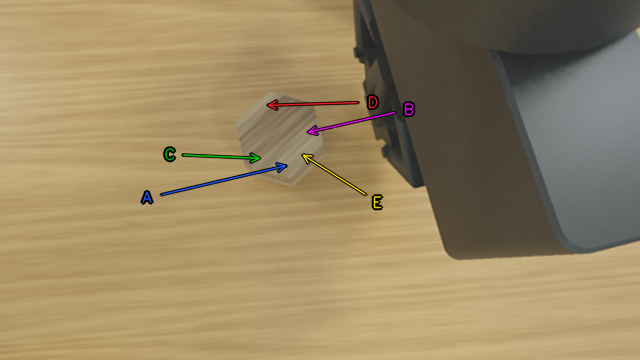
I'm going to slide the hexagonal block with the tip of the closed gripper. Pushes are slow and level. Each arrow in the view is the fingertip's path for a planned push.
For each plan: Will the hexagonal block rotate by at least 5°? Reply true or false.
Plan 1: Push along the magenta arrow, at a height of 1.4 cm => false
